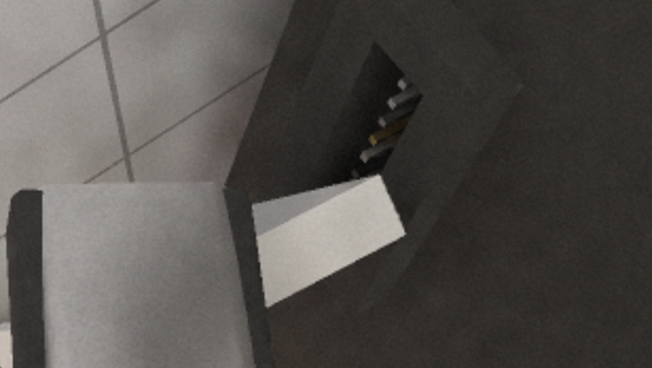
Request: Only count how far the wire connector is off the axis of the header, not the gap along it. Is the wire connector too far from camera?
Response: Yes
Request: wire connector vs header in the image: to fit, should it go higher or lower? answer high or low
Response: high
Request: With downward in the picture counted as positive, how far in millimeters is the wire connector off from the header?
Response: +3 mm
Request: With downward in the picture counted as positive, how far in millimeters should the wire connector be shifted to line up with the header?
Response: -3 mm
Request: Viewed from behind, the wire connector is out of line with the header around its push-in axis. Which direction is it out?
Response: Clockwise
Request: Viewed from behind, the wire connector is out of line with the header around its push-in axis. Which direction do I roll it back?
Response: Counterclockwise
